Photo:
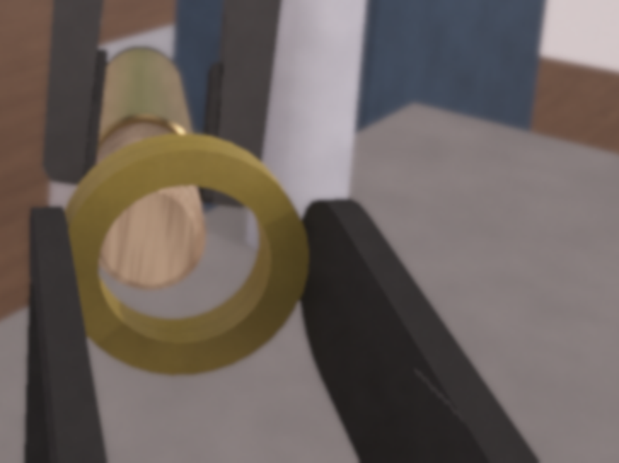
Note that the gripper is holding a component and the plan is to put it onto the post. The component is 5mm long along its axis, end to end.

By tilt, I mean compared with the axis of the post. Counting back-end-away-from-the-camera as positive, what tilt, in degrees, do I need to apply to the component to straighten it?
-9 degrees
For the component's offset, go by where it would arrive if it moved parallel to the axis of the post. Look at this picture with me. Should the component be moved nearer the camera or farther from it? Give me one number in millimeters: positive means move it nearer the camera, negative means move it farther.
-8.3 mm
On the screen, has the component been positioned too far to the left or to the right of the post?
It has been positioned too far to the right.
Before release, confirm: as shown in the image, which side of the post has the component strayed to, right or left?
Right
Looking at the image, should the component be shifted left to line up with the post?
Yes
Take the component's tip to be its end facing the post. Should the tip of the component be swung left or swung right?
It should be swung right.
